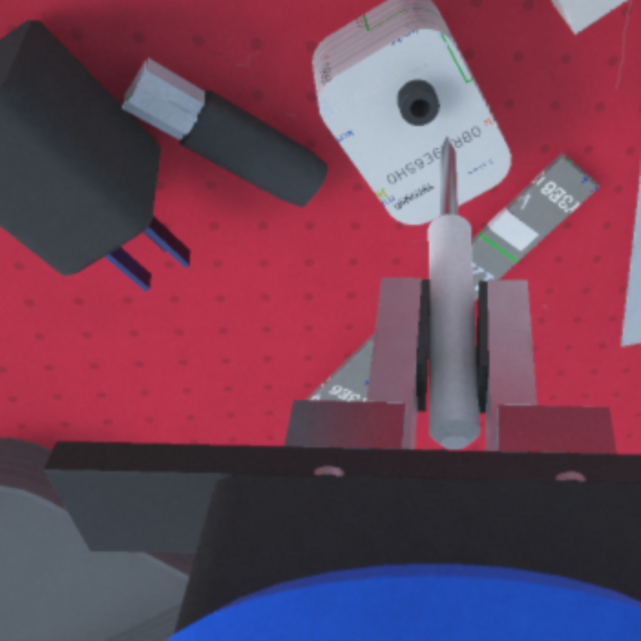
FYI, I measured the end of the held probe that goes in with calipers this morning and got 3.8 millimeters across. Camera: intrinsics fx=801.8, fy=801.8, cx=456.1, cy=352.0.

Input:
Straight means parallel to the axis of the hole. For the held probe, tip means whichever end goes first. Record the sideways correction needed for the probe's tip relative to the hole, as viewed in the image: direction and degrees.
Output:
Left, 12°
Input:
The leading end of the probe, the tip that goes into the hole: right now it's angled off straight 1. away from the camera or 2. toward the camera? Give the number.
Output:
2
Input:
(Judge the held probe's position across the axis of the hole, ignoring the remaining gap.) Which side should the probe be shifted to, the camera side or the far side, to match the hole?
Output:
The camera side, 5 mm.
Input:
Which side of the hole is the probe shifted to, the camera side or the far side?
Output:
The far side, 5 mm.
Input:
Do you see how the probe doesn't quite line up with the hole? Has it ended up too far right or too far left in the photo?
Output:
It's ended up too far right.
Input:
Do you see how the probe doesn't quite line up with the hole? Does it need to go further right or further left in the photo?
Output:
It needs to go further left.
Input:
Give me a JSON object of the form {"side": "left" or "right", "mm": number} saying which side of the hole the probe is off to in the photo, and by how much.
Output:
{"side": "right", "mm": 4}
